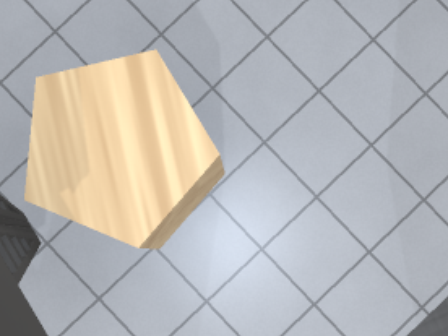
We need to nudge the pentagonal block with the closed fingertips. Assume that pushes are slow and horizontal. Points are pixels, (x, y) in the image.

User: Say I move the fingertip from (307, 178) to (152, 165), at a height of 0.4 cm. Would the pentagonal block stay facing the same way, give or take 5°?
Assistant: Yes
